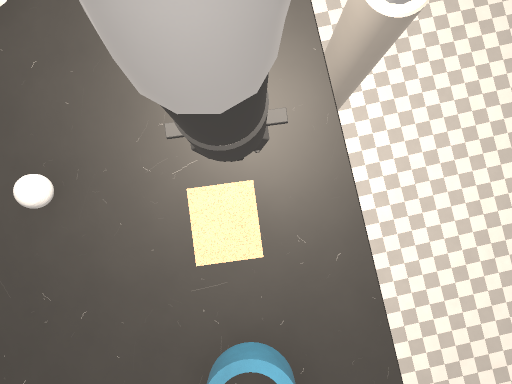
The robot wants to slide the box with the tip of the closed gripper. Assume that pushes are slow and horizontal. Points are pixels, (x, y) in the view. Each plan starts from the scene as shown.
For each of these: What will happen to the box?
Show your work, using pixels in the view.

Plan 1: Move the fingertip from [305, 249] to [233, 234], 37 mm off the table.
Center of mass: [228, 221]
Looking along the push, its line passes 13 mm left of the center of mass.
Pushing on the left turns it clockwise.
Answer: It slides, and turns clockwise by about 35° (seen from above).

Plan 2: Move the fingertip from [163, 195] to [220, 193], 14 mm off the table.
Center of mass: [228, 221]
Looking along the push, its line passes 31 mm left of the center of mass.
Pushing on the left turns it clockwise.
Answer: It slides, and turns clockwise by about 45° (seen from above).
